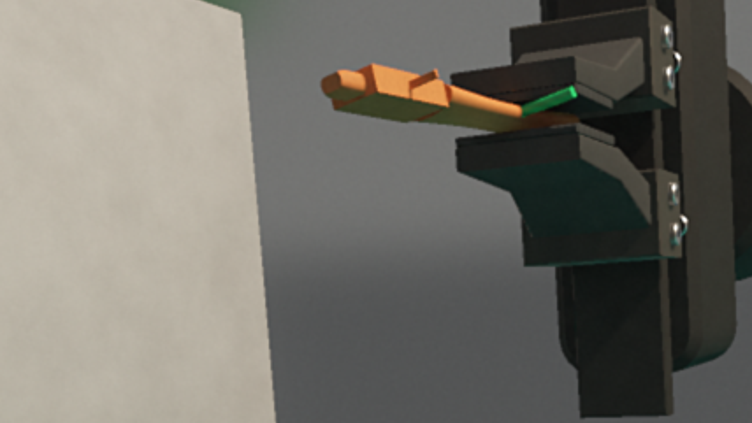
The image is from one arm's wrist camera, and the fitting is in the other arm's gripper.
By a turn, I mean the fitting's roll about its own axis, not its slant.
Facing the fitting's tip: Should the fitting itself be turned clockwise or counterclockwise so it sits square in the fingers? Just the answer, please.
Clockwise
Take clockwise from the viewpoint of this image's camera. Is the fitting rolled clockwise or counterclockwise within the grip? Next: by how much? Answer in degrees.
10.6° counterclockwise
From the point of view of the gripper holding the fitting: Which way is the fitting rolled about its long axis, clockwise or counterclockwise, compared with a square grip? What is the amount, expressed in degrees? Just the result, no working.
10.6° clockwise
